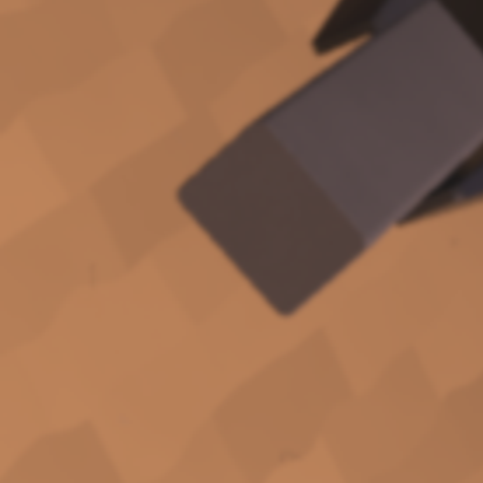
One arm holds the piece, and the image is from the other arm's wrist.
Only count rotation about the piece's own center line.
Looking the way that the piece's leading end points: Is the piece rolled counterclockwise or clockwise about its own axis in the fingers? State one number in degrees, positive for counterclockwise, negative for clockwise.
-17

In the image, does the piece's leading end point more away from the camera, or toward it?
Toward
